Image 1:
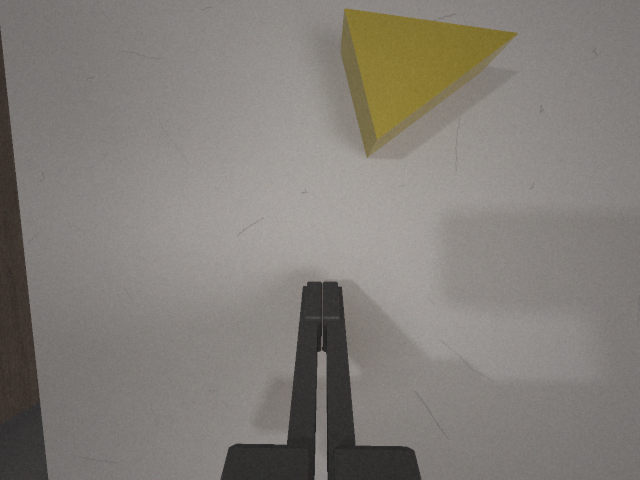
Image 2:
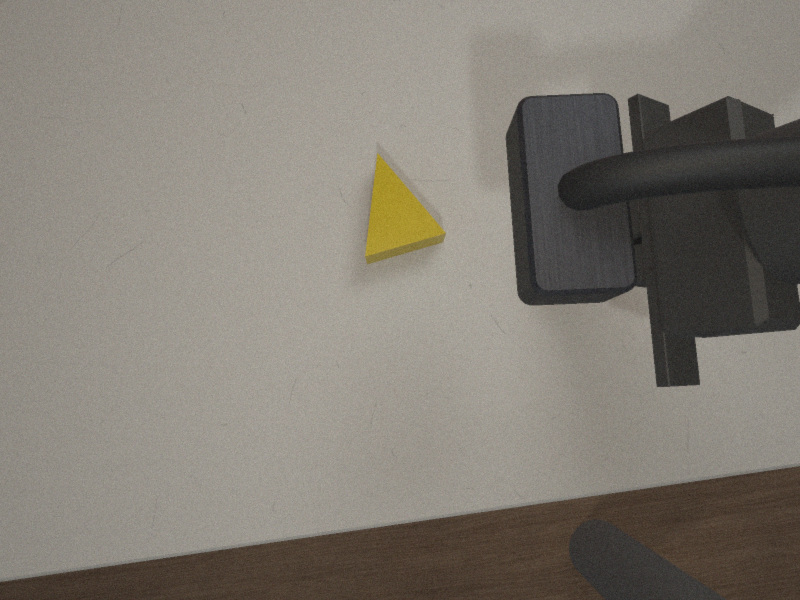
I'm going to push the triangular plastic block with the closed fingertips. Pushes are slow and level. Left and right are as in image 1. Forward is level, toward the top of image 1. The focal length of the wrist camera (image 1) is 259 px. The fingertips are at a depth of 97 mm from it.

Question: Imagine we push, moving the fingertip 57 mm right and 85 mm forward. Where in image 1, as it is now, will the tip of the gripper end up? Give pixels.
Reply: (476, 68)

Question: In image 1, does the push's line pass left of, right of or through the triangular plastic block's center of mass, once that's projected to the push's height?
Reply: Right of it

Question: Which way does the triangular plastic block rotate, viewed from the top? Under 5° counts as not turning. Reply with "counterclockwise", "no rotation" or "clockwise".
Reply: counterclockwise
